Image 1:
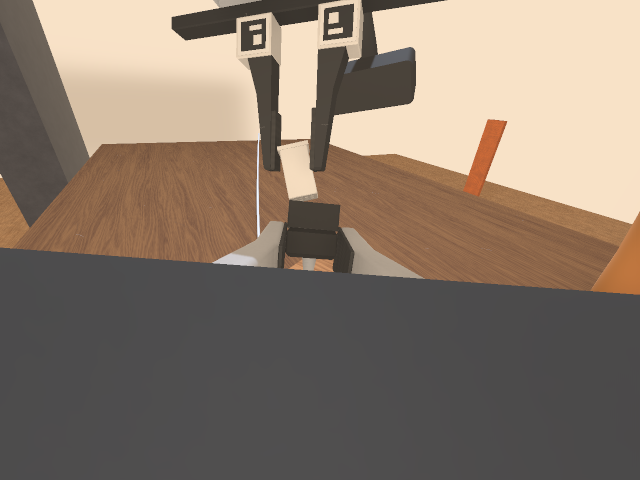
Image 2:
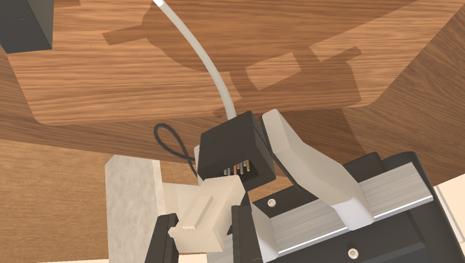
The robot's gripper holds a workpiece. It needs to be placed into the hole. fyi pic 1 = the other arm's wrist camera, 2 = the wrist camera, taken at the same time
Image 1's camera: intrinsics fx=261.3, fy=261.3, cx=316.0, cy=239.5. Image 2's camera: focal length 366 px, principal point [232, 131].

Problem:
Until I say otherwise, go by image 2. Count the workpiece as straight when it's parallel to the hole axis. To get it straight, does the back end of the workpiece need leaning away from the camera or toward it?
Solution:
Away from the camera
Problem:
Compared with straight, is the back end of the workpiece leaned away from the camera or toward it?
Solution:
Toward the camera
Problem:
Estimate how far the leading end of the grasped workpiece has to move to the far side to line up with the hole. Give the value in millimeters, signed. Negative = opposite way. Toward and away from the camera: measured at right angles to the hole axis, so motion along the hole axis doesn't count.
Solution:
-2.3
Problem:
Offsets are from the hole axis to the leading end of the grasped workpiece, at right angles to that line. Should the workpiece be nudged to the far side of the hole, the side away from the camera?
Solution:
No
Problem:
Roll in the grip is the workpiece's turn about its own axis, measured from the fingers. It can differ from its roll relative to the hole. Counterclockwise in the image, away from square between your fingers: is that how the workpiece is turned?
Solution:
Yes
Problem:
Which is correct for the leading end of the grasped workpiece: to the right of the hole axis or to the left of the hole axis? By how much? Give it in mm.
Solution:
4.1 mm left
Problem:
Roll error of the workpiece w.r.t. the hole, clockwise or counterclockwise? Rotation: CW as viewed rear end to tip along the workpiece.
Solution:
clockwise
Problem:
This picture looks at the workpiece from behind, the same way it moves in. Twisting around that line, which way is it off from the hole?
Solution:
Clockwise.
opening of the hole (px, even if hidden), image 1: [313, 205]
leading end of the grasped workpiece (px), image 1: [304, 198]
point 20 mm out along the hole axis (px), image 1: [317, 161]
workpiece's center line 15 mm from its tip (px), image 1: [297, 168]
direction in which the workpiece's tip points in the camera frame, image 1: [0.21, 0.96, -0.17]
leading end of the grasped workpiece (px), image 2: [225, 185]
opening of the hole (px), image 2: [236, 175]
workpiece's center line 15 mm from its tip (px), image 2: [208, 215]
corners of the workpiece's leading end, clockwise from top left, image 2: [204, 178], [238, 174], [246, 192], [212, 196]
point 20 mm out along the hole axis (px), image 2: [239, 219]
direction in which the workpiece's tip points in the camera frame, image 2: [0.31, -0.49, 0.82]
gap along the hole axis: 2.4 mm
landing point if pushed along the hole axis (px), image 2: [225, 180]
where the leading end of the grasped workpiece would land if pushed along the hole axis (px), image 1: [303, 204]
